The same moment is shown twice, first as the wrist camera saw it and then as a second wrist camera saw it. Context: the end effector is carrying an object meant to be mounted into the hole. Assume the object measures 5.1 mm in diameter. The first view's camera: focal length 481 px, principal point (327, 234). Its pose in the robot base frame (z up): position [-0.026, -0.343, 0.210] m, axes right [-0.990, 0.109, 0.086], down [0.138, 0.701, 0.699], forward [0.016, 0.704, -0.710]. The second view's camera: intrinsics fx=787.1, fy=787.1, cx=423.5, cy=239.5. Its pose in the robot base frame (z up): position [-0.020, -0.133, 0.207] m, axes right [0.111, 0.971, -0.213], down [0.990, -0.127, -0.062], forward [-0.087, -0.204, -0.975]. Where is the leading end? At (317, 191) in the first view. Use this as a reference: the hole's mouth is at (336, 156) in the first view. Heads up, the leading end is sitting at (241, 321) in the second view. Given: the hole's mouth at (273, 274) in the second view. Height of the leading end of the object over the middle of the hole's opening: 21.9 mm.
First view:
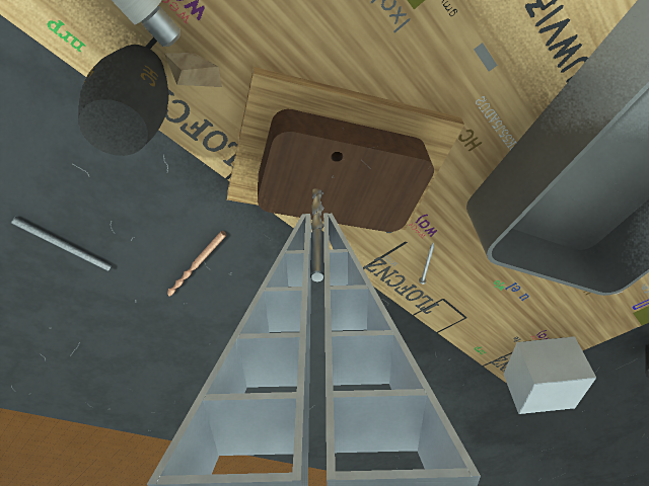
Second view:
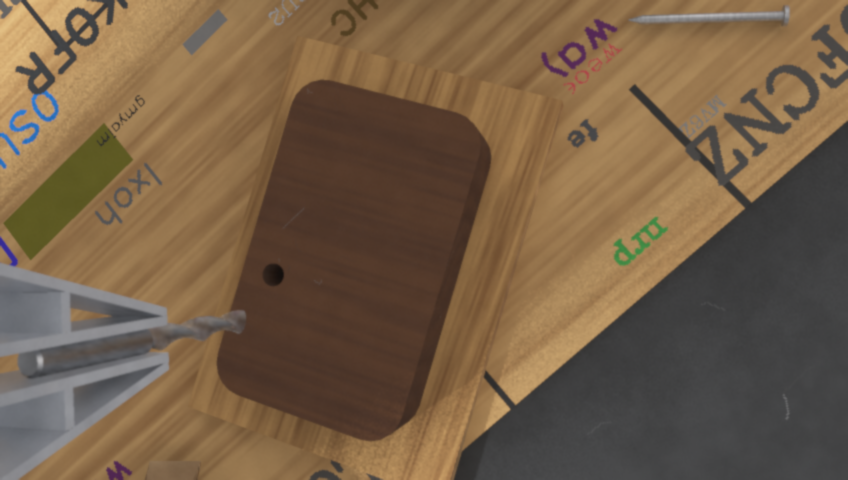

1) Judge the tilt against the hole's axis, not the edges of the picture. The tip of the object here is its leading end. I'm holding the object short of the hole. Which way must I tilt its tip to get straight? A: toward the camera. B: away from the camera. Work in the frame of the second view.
B
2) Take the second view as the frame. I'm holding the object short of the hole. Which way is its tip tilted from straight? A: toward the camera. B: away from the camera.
A
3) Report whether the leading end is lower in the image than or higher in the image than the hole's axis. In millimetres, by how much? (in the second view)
10.5 mm lower
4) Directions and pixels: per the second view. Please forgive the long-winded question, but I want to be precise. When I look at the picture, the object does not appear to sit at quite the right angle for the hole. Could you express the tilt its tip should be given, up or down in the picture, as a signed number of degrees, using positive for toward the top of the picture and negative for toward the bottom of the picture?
-4°
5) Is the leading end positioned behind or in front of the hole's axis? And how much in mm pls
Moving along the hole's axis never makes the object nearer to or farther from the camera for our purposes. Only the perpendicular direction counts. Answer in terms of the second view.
1.9 mm in front
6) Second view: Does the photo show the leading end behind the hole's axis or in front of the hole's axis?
in front
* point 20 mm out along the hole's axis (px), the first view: (341, 183)
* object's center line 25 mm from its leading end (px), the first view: (317, 224)
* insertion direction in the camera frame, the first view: [-0.09, -0.70, 0.71]
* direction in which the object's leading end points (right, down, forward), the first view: [-0.01, -0.59, 0.81]
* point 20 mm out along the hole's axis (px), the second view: (236, 273)
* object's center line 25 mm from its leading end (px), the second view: (165, 335)
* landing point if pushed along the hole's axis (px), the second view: (280, 317)
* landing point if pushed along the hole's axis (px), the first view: (314, 161)
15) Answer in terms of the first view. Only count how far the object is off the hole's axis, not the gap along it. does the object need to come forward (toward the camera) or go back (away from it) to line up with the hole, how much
forward, 0.9 mm
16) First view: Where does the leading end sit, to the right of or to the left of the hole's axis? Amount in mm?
10.7 mm left
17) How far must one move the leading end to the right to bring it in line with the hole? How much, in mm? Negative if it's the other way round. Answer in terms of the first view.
10.7
